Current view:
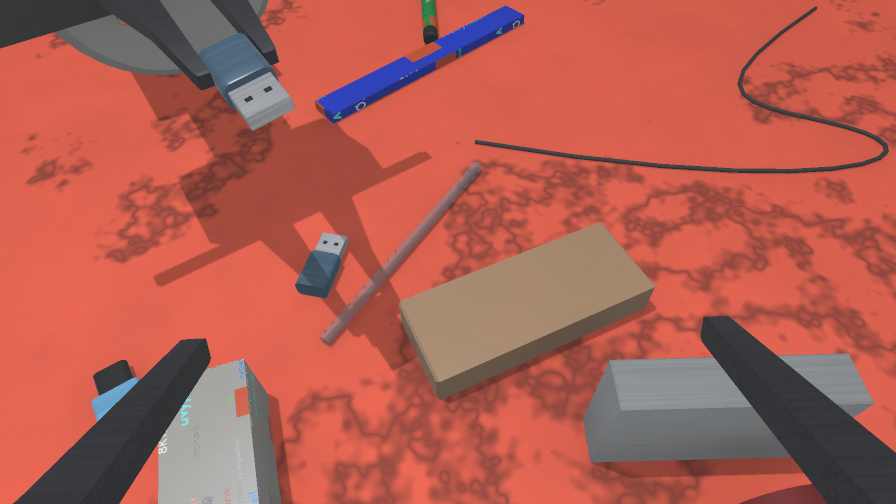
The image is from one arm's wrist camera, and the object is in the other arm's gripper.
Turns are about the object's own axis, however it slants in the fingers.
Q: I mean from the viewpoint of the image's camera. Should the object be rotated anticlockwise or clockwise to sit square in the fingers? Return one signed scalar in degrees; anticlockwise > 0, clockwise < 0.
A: -6.7
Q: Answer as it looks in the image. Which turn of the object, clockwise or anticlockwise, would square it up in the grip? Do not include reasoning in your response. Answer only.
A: Clockwise
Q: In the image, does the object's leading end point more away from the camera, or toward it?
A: Toward
